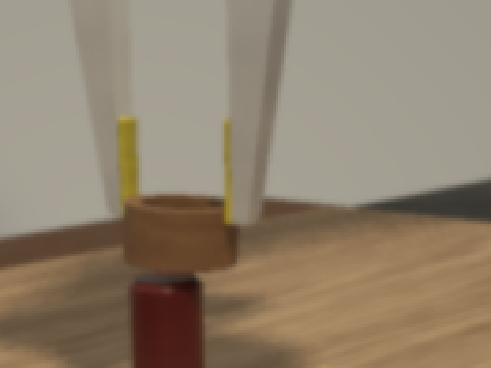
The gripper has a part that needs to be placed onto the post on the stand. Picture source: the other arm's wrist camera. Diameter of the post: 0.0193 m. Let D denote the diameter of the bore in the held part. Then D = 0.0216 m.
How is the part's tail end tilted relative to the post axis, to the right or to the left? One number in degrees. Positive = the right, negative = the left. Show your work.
Bottom at [179, 260]
10 mm back along its center line: [181, 221]
If it were straight, that would be at [178, 221]
The difference has a component of 2.8 px to the right
At about 3.91 px/mm, that's 2.8 / 3.91 = 0.7 mm
Its tail end leans asin(0.7 / 10) = 4° that way, so its bottom points to the left
=> 4

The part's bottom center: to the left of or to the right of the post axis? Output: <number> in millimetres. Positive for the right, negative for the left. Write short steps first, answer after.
Bottom at [179, 260], post at [165, 276]
Gap along the axis ≈ 3.4 mm
Pushed straight on, it lands at [180, 273]
Its miss has a component of 15.3 px to the right
Scale that way ≈ 3.87 px/mm
Offset = 15.3 / 3.87 = 4.0 mm
=> 4.0
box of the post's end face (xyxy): [135, 270, 194, 283]
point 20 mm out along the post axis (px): [162, 198]
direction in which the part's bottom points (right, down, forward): [-0.02, 0.96, 0.28]
